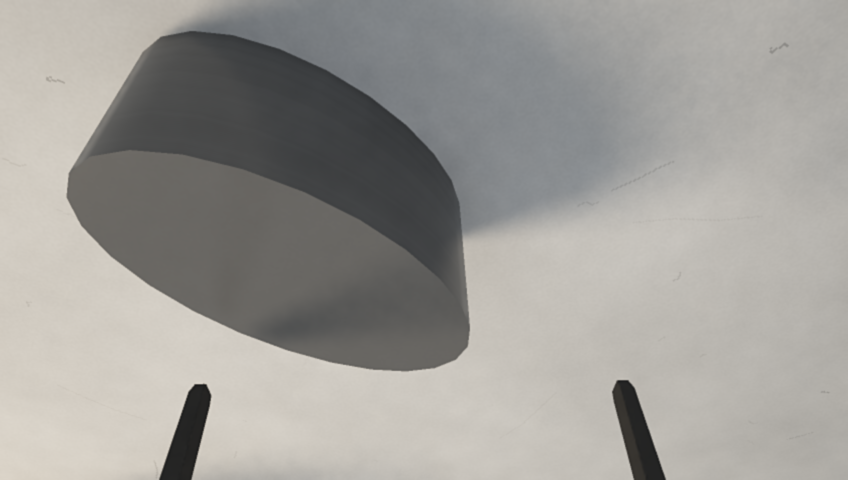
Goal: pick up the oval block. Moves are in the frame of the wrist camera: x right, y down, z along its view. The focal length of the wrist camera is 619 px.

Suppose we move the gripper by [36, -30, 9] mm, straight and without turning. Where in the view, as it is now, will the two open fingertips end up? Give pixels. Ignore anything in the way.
[404, 229] and [778, 227]

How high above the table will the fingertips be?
19 mm

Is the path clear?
No

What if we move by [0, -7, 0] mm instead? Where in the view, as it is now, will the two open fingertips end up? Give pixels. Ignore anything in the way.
[209, 352] and [614, 349]

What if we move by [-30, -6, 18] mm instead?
[99, 340] and [450, 337]

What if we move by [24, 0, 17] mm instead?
[348, 372] and [701, 369]

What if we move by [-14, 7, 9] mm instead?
[154, 411] and [530, 408]
